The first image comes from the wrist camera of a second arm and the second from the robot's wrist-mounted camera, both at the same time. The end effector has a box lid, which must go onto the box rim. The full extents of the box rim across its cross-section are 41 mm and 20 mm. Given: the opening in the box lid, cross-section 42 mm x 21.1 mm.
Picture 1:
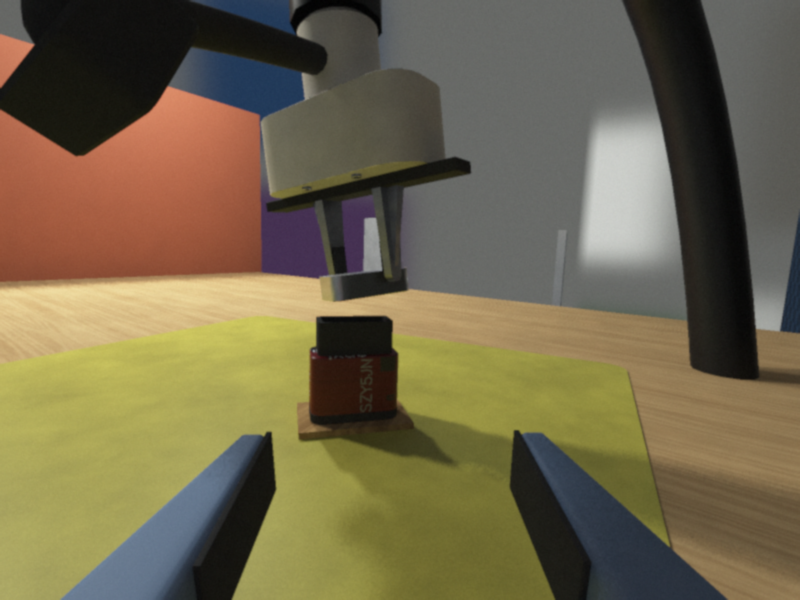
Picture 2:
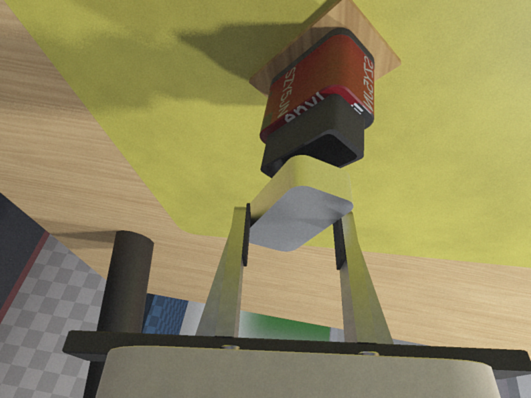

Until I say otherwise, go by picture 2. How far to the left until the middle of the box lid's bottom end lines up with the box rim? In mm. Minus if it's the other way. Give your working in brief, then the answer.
Leading end at (292, 195), box rim at (308, 163)
Gap along the axis ≈ 13.4 mm
Pushed straight on, it lands at (296, 168)
Its miss has a component of 11.3 px to the left
Scale that way ≈ 2.46 px/mm
Offset = 11.3 / 2.46 = 4.6 mm
Answer: -4.6

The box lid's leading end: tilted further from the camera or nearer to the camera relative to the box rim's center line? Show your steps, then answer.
If it were straight, the box lid would be seen about 58° from end-on
It's seen about 55° from end-on
Its rear end leans 58 - 55 = 3° nearer to the camera, so its leading end points further from the camera
Answer: Further

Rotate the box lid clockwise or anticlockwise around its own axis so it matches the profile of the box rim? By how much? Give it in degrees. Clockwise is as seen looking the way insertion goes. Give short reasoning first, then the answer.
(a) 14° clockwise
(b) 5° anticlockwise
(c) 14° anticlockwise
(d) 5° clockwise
Across its leading end, its midline runs from (264, 186) to (318, 204)
Matched to the box rim, that would run from (269, 182) to (313, 207)
So it's rolled about 14° anticlockwise
Answer: a

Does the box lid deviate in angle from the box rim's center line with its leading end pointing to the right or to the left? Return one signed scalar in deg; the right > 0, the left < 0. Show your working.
Leading end at (292, 195)
10 mm back along its center line: (292, 217)
If it were straight, that would be at (289, 217)
The difference has a component of 3.3 px to the right
At about 2.66 px/mm, that's 3.3 / 2.66 = 1.2 mm
Its rear end leans asin(1.2 / 10) = 7° that way, so its leading end points to the left
Answer: -7

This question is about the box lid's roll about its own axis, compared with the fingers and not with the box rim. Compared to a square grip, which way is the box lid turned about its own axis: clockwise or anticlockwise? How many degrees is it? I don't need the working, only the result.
Clockwise, 27°

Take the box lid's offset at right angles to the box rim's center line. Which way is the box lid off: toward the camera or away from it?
Away from the camera, 4.4 mm.

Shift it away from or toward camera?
Toward
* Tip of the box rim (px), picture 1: (354, 318)
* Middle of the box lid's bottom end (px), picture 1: (366, 295)
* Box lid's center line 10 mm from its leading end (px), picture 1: (364, 277)
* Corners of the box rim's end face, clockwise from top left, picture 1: (315, 316), (385, 315), (394, 321), (318, 323)
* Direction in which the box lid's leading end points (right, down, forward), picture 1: [0.10, 0.99, 0.11]
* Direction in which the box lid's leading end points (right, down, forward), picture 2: [0.04, -0.83, 0.56]
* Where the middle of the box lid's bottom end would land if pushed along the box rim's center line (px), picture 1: (365, 318)
